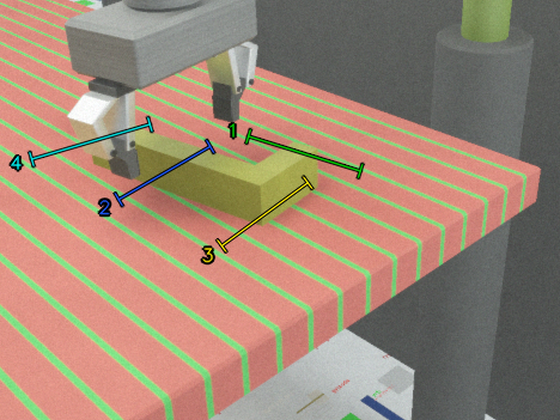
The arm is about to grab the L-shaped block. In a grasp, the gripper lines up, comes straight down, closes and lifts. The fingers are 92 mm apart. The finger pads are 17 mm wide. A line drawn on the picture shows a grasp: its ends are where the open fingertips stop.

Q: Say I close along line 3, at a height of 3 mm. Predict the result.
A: A finger hits the L-shaped block on the way in.
